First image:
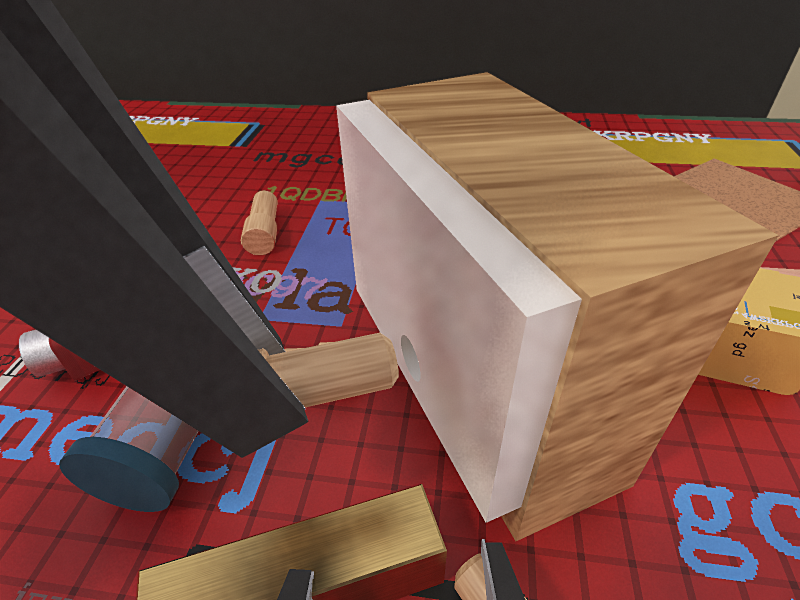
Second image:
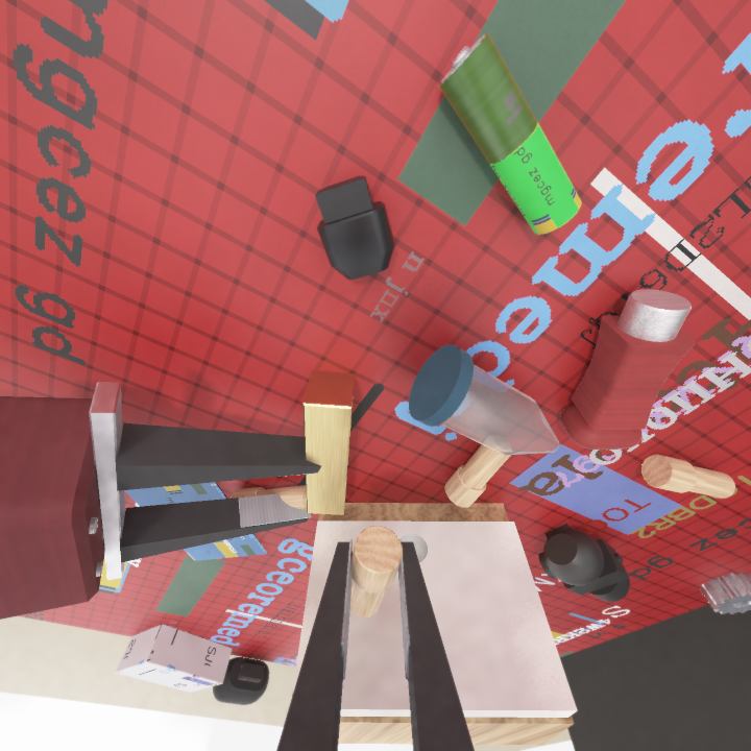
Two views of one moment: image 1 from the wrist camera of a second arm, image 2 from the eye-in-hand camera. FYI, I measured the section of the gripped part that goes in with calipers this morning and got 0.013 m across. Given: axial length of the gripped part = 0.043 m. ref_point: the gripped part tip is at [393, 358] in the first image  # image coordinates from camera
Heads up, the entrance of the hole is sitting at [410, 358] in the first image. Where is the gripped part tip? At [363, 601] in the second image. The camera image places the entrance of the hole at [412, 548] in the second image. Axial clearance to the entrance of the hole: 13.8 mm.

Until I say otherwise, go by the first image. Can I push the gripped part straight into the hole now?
No. Tilt the gripped part's rear end 6° down in the image and 5° closer to the camera, pivoting on its tip. Shift the gripped part 1.4 mm down in the image and 37.2 mm farther from the camera. Then guide it straight in.

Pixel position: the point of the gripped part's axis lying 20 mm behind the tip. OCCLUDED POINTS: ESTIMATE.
[307, 376]

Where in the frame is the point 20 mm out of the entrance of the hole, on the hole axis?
[349, 378]

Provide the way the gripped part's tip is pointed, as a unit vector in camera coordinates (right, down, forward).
[0.97, -0.19, 0.17]

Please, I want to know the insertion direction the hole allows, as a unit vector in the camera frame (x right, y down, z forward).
[0.92, -0.28, 0.27]

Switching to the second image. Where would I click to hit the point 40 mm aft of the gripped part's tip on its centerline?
[377, 551]

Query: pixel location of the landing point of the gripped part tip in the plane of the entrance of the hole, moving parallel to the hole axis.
[364, 615]

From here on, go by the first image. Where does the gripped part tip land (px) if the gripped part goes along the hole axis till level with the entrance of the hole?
[447, 340]
